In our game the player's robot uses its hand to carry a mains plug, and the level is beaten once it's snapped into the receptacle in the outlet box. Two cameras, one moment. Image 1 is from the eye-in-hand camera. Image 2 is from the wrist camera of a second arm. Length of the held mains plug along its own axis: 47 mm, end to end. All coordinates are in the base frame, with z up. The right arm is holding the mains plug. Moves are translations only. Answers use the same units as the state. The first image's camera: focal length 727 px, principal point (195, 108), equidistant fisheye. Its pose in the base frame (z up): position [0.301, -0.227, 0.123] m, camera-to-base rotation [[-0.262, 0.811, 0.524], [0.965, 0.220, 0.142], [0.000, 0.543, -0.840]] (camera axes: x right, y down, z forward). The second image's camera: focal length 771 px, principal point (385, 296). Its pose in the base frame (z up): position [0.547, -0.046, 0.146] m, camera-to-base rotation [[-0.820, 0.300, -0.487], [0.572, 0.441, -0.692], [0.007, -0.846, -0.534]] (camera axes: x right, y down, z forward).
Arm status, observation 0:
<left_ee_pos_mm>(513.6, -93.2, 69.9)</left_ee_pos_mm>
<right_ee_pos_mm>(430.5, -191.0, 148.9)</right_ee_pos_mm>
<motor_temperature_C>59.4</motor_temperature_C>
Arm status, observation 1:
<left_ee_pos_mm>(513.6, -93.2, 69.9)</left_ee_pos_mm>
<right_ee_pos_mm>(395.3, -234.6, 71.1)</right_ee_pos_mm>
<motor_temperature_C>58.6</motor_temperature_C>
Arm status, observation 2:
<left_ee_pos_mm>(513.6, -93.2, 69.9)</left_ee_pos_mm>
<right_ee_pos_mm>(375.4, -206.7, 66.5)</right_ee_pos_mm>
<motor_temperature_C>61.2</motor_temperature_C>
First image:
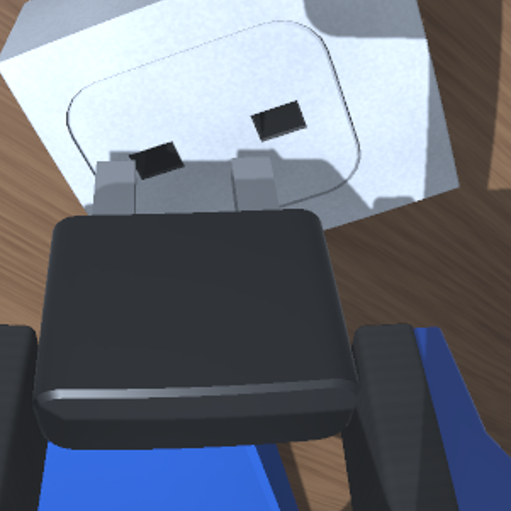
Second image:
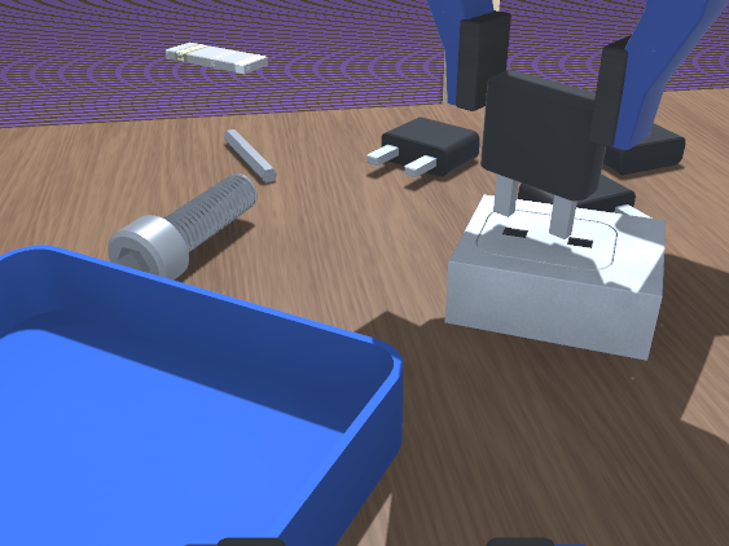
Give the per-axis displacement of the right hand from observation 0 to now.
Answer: (-55.1, -15.7, -82.4)

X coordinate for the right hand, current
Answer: 375.4

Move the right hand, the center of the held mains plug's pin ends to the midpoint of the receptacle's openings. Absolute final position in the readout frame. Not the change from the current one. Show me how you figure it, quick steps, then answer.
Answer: Now at (375.4, -206.7, 66.5)
Move by (-3.5, 4.9, -4.1)
x: 375.4 - 3.5 = 371.9
y: -206.7 + 4.9 = -201.8
z: 66.5 - 4.1 = 62.4
So: (371.9, -201.8, 62.4)

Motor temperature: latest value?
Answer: 61.2 C

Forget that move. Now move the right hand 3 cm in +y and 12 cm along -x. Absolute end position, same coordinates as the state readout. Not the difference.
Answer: (255.4, -176.7, 66.5)
